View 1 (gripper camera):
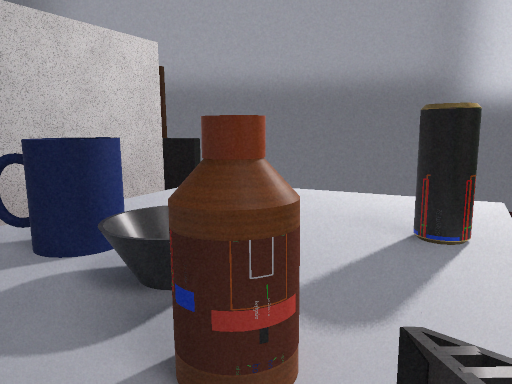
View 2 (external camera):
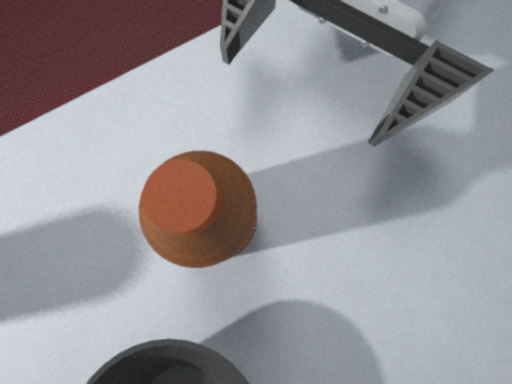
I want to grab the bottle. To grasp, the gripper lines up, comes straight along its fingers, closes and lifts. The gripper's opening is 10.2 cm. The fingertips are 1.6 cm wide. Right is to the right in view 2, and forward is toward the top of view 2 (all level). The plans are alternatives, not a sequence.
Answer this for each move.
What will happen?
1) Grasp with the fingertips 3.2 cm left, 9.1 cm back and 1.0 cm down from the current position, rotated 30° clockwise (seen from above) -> A finger hits the bottle on the way in.
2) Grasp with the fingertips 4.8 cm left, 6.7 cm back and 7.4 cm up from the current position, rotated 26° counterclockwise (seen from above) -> The fingers miss it, and close on air.
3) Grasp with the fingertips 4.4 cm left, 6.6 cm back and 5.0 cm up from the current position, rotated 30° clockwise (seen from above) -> It slips out as the fingers close.
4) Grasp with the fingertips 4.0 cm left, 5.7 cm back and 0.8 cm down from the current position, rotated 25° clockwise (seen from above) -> It slips out as the fingers close.
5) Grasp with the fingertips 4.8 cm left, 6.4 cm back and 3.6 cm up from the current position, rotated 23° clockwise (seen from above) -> It slips out of the fingers as they lift.
